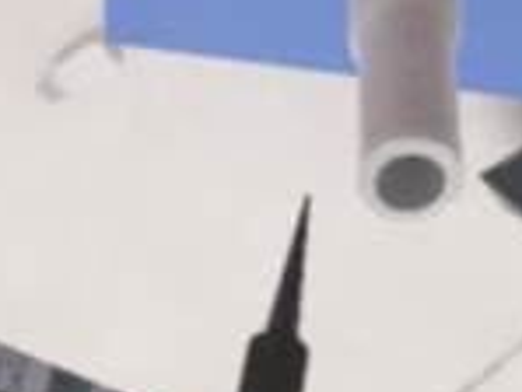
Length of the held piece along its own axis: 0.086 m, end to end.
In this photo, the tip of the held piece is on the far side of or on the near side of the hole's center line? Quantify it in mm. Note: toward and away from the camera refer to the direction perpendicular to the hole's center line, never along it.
near side, 3.0 mm
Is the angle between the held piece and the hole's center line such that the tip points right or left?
right
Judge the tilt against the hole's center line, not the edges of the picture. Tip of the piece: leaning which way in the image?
Right
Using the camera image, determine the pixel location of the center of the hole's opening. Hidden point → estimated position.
(410,183)
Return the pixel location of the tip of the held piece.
(307,197)
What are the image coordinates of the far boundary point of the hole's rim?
(408,211)
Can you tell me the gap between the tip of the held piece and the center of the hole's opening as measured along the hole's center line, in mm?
6.4 mm
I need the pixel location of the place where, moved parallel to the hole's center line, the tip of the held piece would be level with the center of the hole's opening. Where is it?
(309,170)
